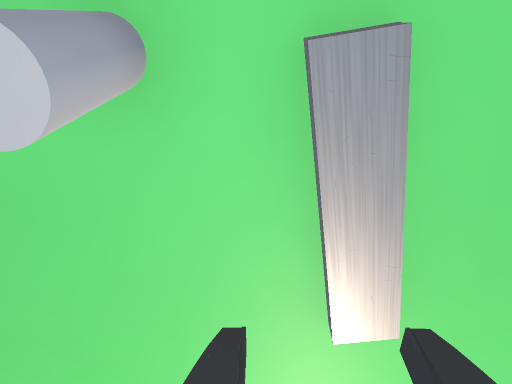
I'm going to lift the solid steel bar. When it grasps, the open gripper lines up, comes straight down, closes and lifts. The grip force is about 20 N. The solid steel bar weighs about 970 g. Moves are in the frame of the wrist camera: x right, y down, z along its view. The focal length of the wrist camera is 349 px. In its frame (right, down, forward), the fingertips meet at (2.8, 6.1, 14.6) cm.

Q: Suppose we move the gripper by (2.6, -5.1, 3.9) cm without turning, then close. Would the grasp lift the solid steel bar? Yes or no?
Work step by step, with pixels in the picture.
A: Open fingertips: (297, 211) and (420, 211)
Their height above the table: 0.8 cm
Way in: clear.
The fingers overlap it by 0.9 cm from their tips.
Width at the pads: 4.3 cm
Once gripped, the pads press on it about 10° from head-on.
Weight: about 970 g
Center of mass: (359, 212), 0.0 cm horizontally from the middle of where it's gripped
The pads can hold that.
Answer: Yes

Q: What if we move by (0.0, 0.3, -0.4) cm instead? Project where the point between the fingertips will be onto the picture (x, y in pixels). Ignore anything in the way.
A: (325, 350)

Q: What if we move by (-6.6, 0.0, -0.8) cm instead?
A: (162, 346)

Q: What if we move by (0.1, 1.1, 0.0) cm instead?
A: (326, 363)
